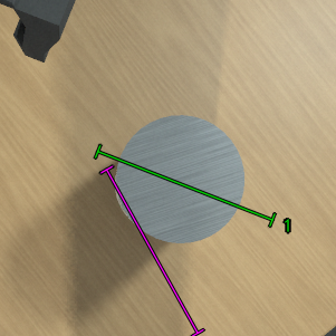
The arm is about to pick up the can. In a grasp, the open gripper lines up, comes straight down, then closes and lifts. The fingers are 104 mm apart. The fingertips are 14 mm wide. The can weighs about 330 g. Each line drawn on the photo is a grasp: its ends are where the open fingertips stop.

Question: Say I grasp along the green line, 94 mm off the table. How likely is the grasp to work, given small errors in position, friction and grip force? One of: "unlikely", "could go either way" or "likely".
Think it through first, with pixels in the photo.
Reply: Open fingertips: [97, 151] and [272, 219]
Way in: clear.
The fingers overlap it by 28 mm from their tips.
Width at the pads: 66 mm
Once gripped, the pads press on it head-on.
Weight: about 330 g
Center of mass: [170, 182], 1 mm horizontally from the middle of where it's gripped
The pads can hold that.
Answer: likely
